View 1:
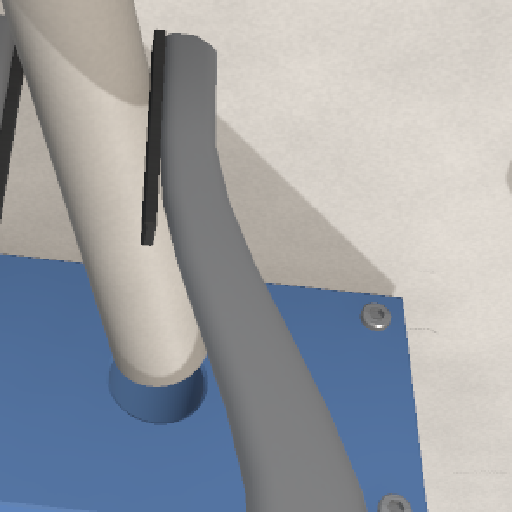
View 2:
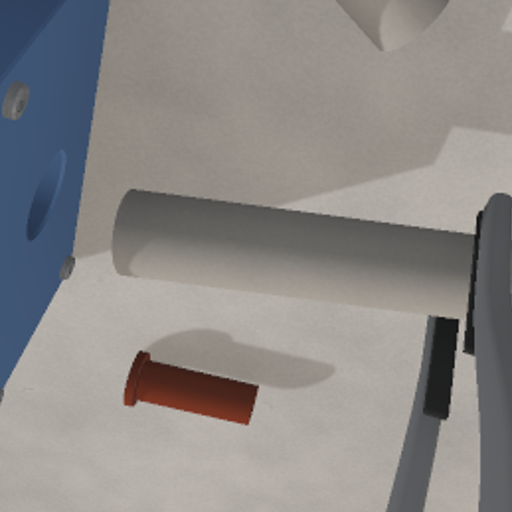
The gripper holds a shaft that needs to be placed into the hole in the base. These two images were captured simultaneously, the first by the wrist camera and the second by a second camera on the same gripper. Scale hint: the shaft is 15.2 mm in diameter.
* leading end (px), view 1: [160, 344]
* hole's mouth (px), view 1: [157, 377]
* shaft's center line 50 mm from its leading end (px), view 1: [101, 124]
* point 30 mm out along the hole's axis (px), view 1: [179, 270]
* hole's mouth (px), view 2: [46, 195]
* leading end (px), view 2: [127, 232]
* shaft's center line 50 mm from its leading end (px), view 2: [413, 269]
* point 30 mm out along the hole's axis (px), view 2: [215, 250]
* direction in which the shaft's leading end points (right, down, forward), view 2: [-0.99, -0.13, -0.03]
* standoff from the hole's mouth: 15.1 mm
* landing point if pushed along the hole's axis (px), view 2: [39, 203]
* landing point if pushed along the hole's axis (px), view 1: [149, 394]
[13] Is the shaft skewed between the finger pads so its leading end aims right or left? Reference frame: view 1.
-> right
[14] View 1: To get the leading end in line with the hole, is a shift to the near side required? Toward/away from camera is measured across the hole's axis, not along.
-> no
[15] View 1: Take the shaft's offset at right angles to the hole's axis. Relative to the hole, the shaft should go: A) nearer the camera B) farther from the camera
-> B
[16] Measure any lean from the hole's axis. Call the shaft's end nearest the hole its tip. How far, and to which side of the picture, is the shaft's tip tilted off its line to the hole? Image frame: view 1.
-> 15° to the right
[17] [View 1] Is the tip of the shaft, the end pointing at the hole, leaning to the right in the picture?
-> Yes
